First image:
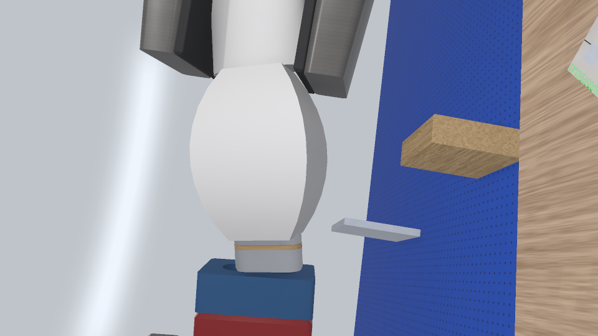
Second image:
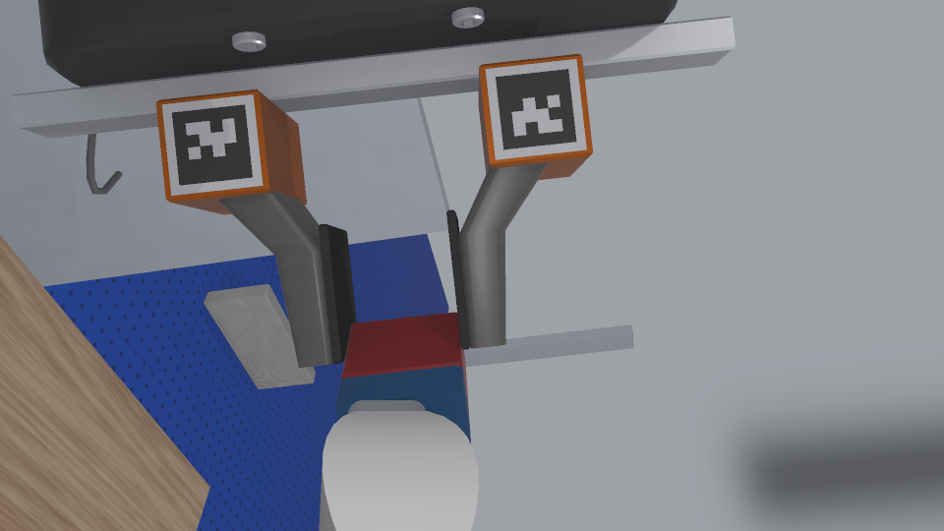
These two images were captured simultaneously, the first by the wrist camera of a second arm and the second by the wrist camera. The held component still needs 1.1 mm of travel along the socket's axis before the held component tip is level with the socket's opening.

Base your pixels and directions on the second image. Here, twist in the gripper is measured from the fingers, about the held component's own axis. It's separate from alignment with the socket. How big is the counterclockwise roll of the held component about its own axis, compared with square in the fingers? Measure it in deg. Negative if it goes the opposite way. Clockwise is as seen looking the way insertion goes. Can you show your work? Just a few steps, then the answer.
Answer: Across its tip, its midline runs from [350, 410] to [423, 410]
Square in the fingers, that would run from [350, 413] to [423, 407]
So it's rolled about 6° clockwise
So: -6

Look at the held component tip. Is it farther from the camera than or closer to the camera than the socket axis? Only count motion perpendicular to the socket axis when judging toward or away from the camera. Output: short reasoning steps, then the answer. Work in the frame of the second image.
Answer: The second image: tip at [387, 410], socket at [405, 428]
The first image: tip at [268, 269], socket at [259, 268]
Let g be the gap along the axis, d the offset away from the second image's camera, and s the offset to the right in the second image
s ≈ -3.0 mm
In the second image it looks -2.6 mm out along the axis: 0.66 g + 0.75 d + 0.01 s = -2.6
In the first image it looks -0.1 mm out along the axis: 0.97 g + 0.22 d + 0.06 s = -0.1
Solving: g = 1.1 mm, d = -4.4 mm
So: closer

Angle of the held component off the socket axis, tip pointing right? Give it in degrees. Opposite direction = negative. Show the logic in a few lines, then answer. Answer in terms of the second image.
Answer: Tip at [387, 410]
20 mm back along its center line: [395, 510]
If it were straight, that would be at [378, 512]
The difference has a component of 17.2 px right
At about 7.81 px/mm, that's 17.2 / 7.81 = 2.2 mm
Its tail end leans asin(2.2 / 20) = 6° that way, so its tip points left
So: -6

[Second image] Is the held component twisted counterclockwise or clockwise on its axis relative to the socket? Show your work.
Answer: Across its tip, its midline runs from [350, 410] to [423, 410]
Matched to the socket, that would run from [351, 417] to [422, 404]
So it's rolled about 13° clockwise
So: clockwise

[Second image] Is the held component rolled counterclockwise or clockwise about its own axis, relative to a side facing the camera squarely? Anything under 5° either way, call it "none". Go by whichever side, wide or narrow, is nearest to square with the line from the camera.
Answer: clockwise
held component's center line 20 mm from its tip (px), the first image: [263, 153]
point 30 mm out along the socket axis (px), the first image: [270, 104]
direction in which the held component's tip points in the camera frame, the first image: [0.05, 1.00, -0.01]
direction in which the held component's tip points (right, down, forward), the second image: [-0.16, -0.46, 0.87]
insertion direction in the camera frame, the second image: [-0.05, -0.47, 0.88]
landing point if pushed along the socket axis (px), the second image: [387, 406]
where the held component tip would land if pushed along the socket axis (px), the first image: [268, 275]

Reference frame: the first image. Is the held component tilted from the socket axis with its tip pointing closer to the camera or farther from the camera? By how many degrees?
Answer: 1° closer

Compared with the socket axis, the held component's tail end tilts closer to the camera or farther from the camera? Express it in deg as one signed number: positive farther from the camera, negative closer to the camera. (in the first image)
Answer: 1

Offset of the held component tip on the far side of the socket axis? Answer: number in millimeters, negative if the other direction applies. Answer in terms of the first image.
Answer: -5.0
